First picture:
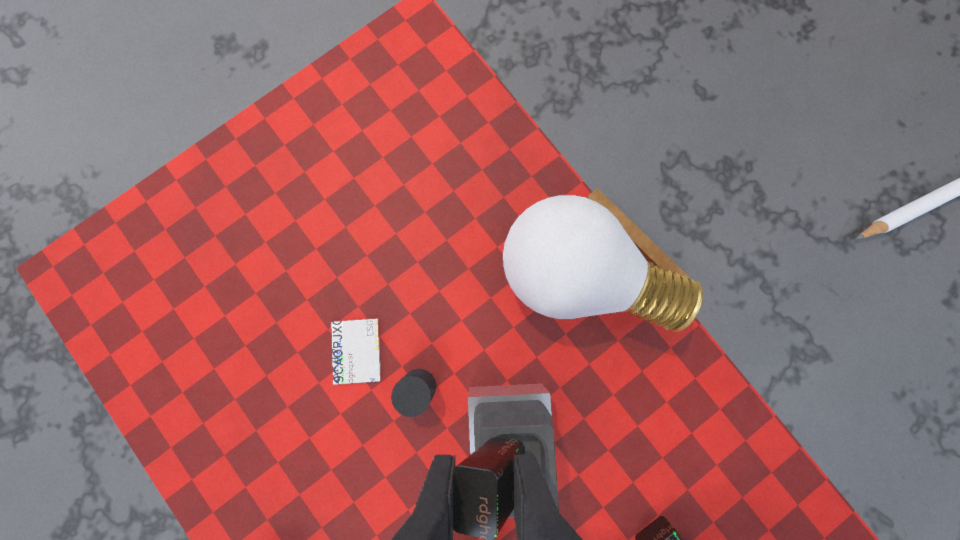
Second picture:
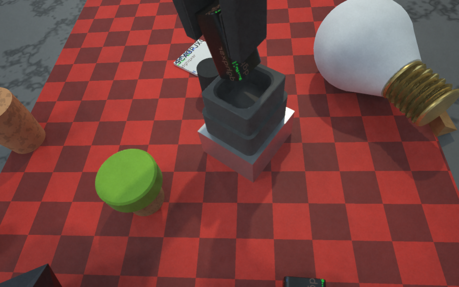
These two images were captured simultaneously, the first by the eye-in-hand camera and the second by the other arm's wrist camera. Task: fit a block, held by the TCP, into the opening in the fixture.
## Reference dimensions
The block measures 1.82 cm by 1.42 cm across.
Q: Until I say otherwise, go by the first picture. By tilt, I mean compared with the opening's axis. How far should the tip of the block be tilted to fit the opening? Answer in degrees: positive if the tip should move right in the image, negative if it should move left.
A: -20.2°

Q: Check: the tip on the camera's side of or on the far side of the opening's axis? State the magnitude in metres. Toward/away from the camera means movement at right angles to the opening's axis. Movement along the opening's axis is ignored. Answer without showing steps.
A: 0.005 m to the camera's side

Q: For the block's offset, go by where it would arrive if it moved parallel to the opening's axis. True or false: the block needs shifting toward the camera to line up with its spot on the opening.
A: False

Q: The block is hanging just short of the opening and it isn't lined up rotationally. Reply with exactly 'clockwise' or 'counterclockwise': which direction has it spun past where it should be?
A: clockwise

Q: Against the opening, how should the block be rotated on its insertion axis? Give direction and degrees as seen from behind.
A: Anticlockwise 2.7°

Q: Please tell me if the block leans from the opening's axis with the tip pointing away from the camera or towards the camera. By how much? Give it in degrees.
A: 7.5° away

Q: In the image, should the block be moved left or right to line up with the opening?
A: Right

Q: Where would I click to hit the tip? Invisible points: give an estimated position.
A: (506, 465)

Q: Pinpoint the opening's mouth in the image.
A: (518, 471)

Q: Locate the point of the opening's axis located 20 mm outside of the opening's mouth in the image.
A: (524, 499)

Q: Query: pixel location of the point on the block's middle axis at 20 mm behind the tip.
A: (487, 486)

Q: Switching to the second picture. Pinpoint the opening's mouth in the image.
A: (243, 84)

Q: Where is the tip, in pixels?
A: (240, 69)

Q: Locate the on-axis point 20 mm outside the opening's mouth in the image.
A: (241, 51)

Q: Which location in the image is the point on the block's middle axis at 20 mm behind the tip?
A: (226, 29)

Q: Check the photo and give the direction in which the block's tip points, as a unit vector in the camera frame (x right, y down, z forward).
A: [0.32, 0.71, 0.63]

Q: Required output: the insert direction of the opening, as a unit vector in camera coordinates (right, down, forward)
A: [0.09, 0.53, 0.85]

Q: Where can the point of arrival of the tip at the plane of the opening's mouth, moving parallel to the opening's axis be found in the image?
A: (241, 75)

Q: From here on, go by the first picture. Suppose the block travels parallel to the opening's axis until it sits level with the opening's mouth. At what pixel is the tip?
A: (505, 460)

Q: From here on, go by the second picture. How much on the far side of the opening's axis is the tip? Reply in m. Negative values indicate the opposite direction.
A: 0.006

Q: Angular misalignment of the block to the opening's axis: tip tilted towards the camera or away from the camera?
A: towards
